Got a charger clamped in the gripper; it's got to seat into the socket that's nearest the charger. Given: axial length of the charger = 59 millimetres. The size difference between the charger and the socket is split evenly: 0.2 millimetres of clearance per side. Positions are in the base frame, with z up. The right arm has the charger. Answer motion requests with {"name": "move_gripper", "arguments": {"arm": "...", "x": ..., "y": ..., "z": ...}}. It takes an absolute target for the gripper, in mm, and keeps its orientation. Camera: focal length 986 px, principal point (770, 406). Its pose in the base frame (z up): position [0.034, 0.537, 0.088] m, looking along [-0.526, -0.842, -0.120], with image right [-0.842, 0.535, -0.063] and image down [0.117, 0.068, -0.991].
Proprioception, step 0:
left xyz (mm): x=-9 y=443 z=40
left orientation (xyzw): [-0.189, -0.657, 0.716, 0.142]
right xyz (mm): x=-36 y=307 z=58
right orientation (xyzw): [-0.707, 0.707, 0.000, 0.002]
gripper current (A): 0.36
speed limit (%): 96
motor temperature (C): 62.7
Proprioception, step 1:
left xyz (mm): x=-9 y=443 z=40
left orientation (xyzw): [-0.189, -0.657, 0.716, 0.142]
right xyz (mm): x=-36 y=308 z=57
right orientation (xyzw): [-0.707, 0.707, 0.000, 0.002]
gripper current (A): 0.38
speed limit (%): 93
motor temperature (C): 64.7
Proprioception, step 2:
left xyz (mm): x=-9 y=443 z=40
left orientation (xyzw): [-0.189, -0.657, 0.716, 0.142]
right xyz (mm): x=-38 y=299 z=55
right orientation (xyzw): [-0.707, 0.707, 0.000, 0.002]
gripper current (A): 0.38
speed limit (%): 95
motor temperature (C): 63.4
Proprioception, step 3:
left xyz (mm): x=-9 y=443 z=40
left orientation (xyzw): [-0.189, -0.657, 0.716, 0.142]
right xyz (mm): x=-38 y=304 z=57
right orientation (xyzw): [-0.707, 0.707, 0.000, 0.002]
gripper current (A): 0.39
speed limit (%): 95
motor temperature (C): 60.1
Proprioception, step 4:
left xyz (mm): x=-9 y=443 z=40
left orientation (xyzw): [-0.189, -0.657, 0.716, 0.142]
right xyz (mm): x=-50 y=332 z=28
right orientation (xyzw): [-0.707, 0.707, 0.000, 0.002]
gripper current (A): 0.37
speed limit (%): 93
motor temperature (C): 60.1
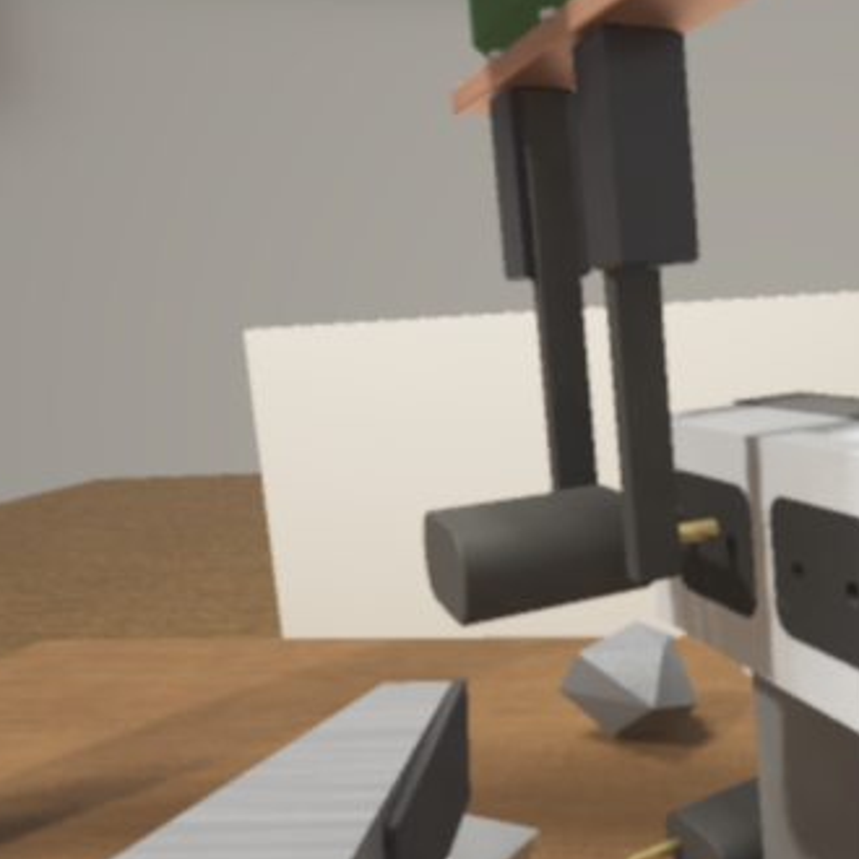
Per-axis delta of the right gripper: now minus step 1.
x=-14 y=24 z=-29

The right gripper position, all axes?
x=-50 y=332 z=28
